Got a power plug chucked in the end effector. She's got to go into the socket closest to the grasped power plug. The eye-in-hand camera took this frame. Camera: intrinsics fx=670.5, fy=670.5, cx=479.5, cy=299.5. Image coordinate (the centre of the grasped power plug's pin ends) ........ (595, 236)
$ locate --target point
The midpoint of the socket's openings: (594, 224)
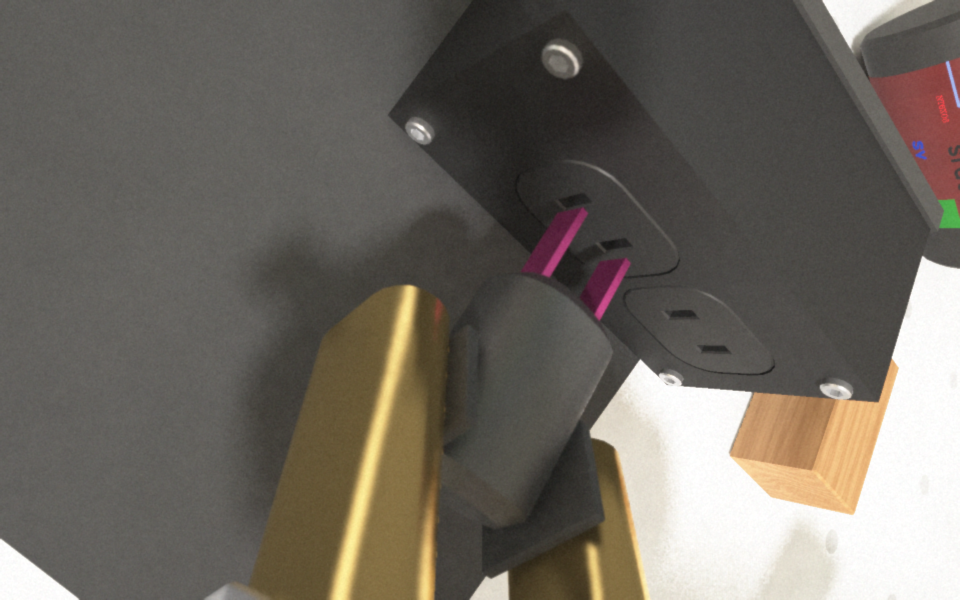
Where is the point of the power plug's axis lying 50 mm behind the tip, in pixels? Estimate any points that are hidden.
(445, 491)
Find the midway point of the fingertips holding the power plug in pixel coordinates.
(479, 410)
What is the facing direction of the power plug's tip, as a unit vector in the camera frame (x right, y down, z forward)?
[0.50, -0.77, 0.39]
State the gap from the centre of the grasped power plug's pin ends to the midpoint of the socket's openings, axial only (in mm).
6.5 mm
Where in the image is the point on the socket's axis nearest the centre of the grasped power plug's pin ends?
(580, 251)
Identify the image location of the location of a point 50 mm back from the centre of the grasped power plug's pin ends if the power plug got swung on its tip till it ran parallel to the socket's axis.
(455, 499)
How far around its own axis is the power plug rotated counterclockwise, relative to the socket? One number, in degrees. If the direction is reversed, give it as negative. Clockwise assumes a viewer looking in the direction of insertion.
0
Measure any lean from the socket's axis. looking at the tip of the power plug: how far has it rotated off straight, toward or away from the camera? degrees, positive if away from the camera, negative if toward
+2°
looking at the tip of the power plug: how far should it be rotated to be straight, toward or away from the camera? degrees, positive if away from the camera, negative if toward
-2°
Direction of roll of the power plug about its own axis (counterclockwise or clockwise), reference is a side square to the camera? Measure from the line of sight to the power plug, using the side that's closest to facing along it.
clockwise
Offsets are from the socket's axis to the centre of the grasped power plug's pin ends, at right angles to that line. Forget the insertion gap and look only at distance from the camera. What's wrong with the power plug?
Too close to the camera.
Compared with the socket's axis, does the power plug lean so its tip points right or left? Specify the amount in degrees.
right, 2 degrees
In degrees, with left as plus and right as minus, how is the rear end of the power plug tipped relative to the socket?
+2°
